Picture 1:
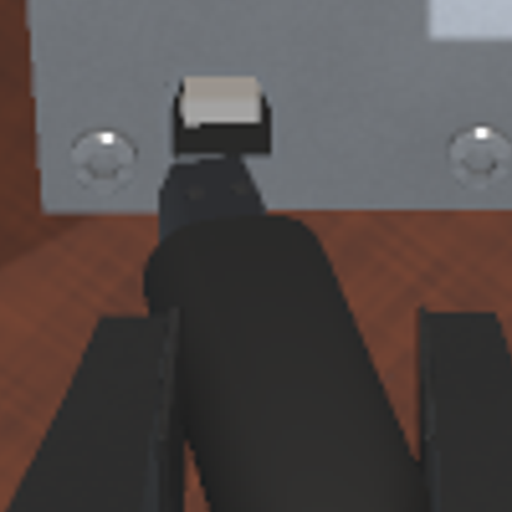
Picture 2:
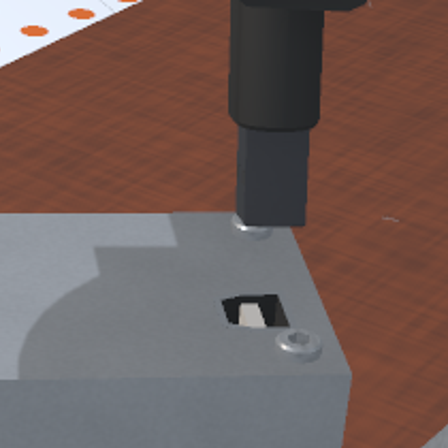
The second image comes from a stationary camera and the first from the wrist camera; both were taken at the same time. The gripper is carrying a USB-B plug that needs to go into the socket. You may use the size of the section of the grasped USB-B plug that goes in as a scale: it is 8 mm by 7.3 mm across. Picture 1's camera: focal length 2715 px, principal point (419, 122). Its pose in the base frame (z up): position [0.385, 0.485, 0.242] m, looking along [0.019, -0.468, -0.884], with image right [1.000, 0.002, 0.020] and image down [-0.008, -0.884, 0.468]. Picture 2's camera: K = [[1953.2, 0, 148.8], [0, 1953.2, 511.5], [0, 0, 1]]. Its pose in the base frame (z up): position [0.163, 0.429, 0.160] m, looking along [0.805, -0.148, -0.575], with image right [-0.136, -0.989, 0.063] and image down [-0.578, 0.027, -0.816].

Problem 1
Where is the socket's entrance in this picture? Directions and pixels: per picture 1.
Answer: (220, 116)
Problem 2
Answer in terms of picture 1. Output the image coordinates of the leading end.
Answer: (207, 198)
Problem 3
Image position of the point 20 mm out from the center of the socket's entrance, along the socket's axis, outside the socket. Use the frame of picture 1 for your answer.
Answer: (209, 237)
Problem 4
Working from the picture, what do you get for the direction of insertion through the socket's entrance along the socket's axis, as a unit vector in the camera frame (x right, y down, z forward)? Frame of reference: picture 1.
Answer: [-0.02, -0.47, 0.88]
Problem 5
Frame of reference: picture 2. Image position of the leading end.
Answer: (269, 219)
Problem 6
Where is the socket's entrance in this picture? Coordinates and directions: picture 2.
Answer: (254, 311)
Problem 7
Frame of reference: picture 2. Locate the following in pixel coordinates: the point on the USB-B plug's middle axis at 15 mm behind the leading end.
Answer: (273, 95)
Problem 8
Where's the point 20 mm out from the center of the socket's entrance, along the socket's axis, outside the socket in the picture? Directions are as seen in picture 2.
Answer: (270, 164)
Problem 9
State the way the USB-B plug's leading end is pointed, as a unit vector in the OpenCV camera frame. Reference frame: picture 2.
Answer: [-0.01, 0.92, 0.39]
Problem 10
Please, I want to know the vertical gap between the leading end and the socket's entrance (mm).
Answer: 13.0
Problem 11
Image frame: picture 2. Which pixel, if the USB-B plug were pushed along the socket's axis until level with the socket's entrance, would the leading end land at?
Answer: (258, 313)
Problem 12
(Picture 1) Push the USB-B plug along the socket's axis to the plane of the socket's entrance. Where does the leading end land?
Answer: (214, 122)
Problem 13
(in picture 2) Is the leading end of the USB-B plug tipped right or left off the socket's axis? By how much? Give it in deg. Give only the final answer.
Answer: 4° right
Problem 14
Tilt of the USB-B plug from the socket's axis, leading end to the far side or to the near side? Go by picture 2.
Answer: near side
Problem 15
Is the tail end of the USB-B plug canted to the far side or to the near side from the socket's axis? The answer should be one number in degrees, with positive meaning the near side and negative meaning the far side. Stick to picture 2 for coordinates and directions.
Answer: -12
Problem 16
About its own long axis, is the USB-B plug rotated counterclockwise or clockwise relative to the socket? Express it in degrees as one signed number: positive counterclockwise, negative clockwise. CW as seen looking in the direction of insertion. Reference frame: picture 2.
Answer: 0
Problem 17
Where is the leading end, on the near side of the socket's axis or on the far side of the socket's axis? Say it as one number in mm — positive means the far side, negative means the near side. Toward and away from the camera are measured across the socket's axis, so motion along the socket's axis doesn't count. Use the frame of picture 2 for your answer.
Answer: -0.4
